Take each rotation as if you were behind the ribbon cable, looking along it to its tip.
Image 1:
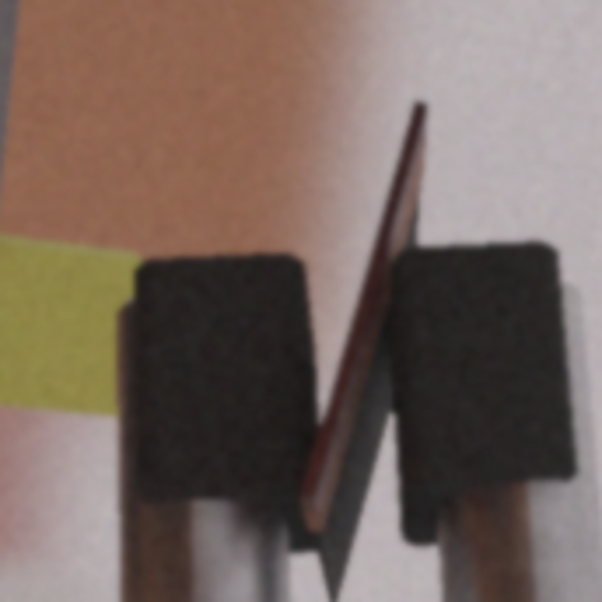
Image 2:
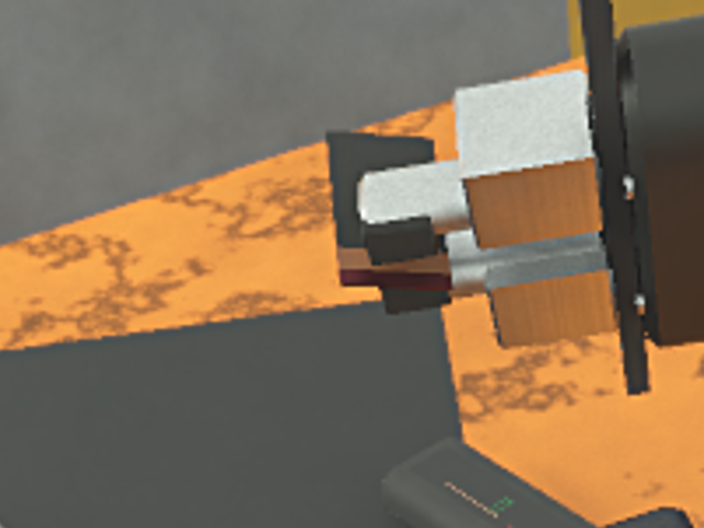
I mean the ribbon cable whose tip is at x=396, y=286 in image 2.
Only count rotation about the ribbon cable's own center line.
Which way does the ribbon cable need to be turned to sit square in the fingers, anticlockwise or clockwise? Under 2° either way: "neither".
clockwise
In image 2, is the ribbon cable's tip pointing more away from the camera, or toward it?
toward
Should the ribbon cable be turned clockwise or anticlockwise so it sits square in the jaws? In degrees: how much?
clockwise, 18°
